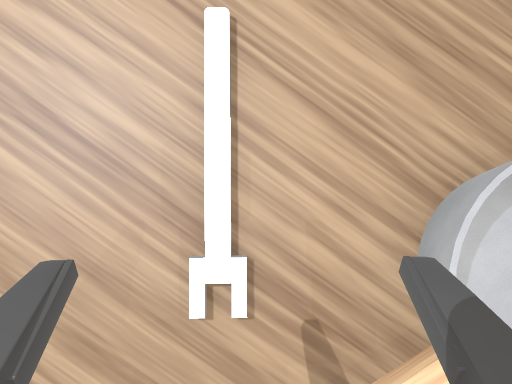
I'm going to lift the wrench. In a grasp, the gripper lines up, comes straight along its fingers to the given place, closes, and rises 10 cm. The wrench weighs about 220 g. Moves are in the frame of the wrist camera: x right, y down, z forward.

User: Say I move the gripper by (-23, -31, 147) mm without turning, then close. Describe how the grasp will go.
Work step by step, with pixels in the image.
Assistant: Open fingertips: (147, 169) and (274, 168)
Their height above the table: 6 mm
Way in: clear.
The fingers overlap it by 6 mm from their tips.
Width at the pads: 15 mm
Once gripped, the pads press on it head-on.
Weight: about 220 g
Center of mass: (217, 175)
The pads can hold that.
Answer: It's held firmly, and lifts cleanly.
